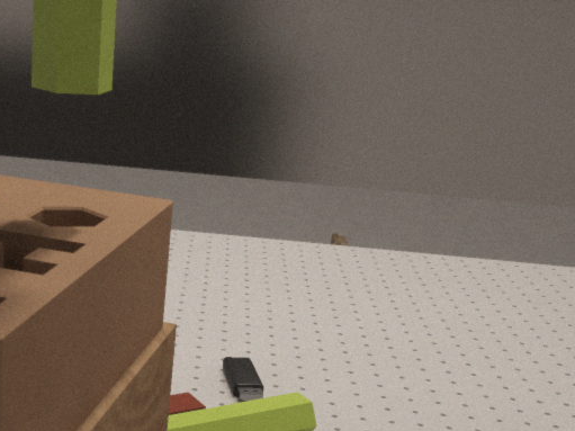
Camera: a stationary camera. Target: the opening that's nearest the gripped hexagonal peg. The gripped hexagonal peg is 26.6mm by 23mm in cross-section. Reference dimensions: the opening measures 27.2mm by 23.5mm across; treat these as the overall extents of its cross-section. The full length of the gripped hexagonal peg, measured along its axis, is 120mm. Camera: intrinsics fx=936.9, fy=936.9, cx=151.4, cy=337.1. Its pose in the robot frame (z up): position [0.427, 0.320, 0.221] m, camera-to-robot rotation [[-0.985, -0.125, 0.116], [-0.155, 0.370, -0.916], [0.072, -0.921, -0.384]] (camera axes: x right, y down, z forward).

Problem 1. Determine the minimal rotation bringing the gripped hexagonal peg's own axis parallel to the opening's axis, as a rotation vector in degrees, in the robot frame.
[0, 0, 0]

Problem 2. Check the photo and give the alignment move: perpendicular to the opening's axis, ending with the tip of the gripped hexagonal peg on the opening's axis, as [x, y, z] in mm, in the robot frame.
[-0.1, 0.2, 0.0]

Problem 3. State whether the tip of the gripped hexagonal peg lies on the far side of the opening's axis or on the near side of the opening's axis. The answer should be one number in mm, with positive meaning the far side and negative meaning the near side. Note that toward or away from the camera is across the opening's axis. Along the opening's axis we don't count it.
+0.2
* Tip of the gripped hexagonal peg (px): (72, 88)
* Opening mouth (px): (67, 216)
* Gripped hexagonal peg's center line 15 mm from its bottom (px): (73, 40)
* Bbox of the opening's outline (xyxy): [29, 207, 104, 226]
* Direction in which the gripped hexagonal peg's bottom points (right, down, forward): [-0.07, 0.92, 0.38]
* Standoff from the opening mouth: 43.3 mm
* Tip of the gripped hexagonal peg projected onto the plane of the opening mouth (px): (67, 216)
